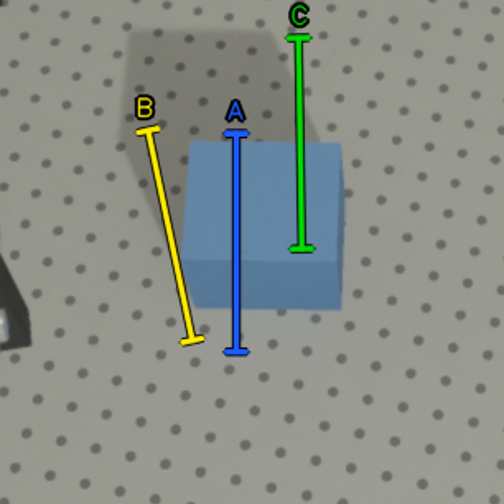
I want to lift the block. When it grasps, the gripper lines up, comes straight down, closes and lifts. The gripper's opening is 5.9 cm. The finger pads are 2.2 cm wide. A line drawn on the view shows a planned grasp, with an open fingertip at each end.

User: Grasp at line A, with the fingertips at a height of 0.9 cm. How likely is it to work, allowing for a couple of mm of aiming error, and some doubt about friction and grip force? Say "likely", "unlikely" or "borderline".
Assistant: likely
